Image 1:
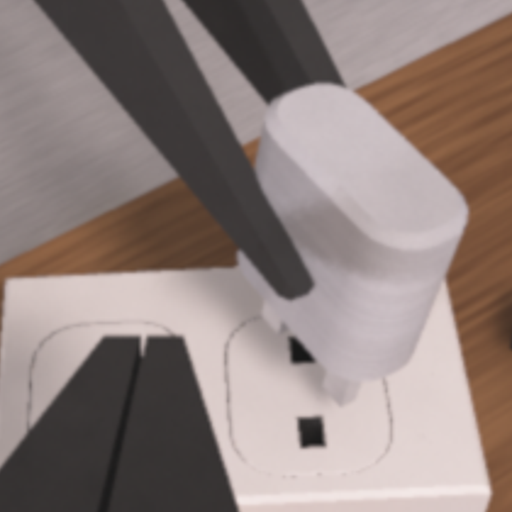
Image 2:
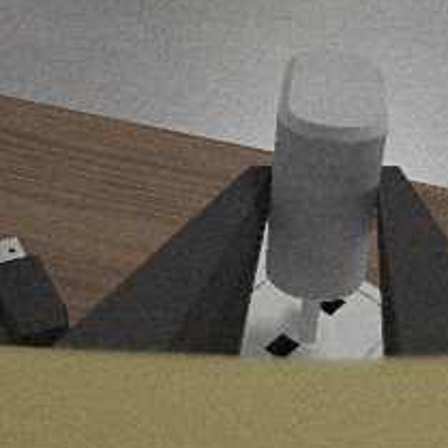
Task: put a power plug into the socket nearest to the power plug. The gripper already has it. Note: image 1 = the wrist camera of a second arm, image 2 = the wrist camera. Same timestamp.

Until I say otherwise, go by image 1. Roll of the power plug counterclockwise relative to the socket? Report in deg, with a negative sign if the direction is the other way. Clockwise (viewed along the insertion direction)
31
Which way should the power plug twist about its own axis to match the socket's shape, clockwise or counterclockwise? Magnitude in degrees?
Clockwise, 31°
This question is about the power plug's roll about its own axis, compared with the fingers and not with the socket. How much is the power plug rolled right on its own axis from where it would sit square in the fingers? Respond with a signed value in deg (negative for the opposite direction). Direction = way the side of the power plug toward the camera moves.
1
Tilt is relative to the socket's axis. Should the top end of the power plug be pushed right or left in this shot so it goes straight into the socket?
Left.
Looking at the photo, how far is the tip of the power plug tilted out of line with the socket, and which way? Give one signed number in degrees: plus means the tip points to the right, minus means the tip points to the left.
-8°
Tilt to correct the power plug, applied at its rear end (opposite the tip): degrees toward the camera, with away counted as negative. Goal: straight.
2°
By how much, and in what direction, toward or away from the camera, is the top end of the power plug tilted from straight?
2° away from the camera
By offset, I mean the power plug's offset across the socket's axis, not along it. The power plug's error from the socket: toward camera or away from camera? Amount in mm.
Away from camera, 2 mm.
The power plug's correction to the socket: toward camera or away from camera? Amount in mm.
Toward camera, 2 mm.
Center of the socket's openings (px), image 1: (306, 389)
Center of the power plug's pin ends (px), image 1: (307, 358)
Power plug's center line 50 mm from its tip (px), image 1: (356, 189)
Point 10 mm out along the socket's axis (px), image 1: (308, 362)
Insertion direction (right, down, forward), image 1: [0.04, 0.61, 0.79]
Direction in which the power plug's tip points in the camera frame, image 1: [-0.10, 0.62, 0.78]
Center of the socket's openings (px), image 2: (307, 324)
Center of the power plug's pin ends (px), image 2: (308, 305)
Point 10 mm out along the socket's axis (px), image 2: (315, 296)
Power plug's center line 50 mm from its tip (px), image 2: (330, 120)
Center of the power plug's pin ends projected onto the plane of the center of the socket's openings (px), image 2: (301, 329)
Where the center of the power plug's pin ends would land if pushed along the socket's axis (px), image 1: (305, 380)
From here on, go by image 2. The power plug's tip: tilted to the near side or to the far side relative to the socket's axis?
Near side
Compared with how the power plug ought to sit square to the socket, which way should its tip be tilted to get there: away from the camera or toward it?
Away from the camera
